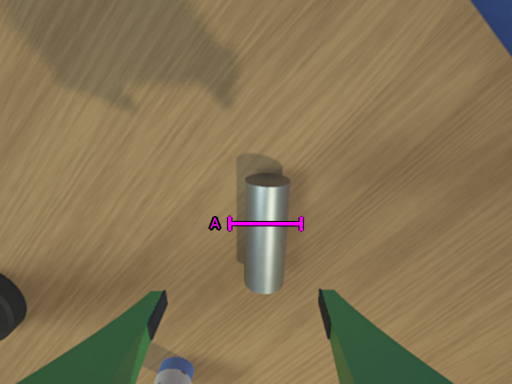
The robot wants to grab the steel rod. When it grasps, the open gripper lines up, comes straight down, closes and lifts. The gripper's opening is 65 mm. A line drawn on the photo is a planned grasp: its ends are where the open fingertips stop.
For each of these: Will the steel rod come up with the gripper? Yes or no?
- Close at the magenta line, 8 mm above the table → Yes
